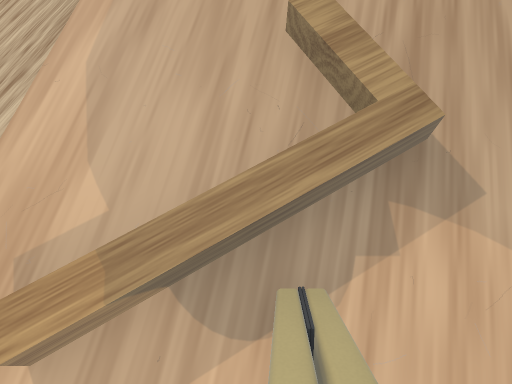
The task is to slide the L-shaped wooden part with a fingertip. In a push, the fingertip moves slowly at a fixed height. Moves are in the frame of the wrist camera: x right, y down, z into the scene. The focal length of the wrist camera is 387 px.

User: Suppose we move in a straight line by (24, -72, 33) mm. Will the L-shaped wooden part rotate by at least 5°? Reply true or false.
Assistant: true

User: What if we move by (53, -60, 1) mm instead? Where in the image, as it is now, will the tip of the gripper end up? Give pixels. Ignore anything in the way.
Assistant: (467, 118)

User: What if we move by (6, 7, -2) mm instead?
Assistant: (319, 332)

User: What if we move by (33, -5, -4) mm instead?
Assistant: (409, 293)
